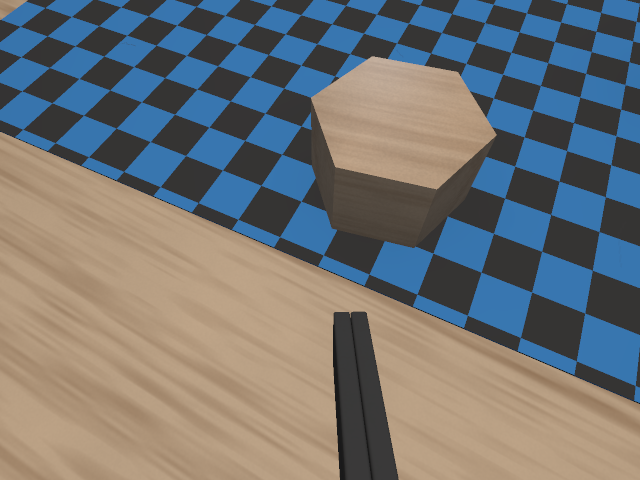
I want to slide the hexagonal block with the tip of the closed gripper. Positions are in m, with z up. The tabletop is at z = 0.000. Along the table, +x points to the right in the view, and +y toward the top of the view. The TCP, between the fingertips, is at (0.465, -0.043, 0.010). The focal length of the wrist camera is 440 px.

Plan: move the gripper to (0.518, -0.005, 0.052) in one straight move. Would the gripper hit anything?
No.

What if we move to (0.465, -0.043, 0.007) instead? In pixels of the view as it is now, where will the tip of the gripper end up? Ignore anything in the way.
(348, 338)

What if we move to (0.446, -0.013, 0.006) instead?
(288, 253)

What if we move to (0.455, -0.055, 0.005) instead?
(316, 378)
